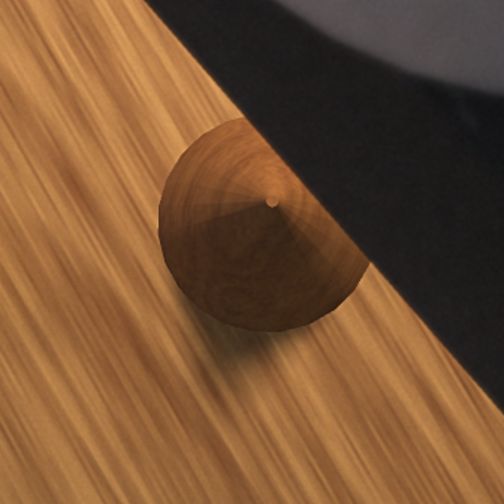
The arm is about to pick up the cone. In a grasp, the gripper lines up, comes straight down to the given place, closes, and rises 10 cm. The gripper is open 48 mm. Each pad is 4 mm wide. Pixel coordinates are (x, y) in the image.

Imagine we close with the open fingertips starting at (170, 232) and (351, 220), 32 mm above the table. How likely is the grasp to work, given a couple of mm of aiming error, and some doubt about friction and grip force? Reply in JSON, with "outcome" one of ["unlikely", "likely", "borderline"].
{"outcome": "borderline"}
